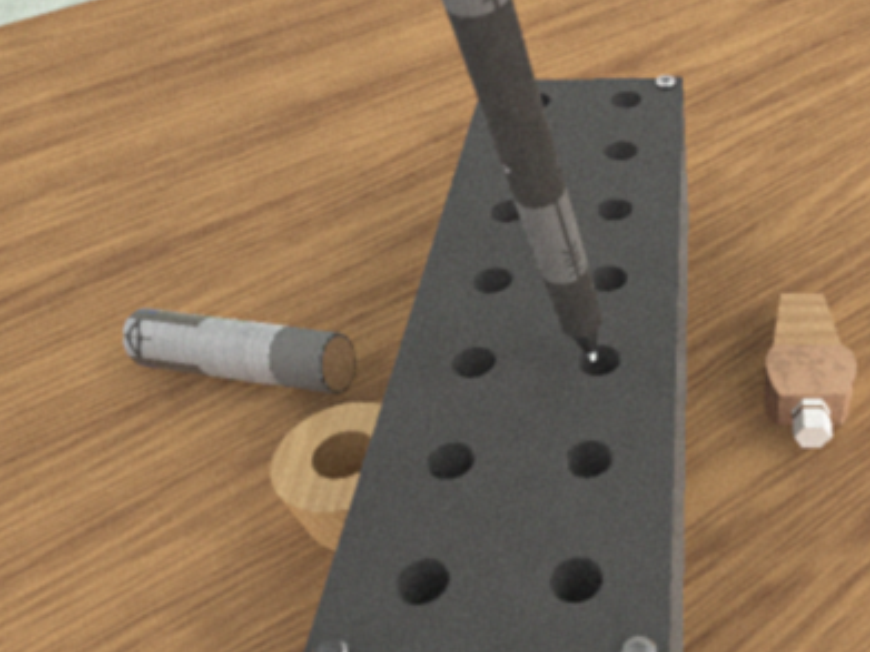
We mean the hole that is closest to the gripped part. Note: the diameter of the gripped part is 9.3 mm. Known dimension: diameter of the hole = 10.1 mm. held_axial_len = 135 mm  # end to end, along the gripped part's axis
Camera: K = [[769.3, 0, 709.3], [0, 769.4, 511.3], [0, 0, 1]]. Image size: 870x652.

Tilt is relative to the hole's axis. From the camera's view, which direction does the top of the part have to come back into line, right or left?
Right

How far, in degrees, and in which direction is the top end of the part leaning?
4.6° to the left

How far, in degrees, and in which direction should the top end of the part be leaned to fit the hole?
4.6° to the right

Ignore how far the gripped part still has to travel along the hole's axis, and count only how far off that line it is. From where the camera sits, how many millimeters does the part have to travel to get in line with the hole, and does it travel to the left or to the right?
1 mm, to the right

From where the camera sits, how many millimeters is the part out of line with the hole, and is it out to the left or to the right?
1 mm, to the left

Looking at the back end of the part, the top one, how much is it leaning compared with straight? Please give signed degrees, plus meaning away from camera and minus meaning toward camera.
-7.7°

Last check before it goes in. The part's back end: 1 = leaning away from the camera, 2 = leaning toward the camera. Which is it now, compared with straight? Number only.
2

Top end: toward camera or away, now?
toward
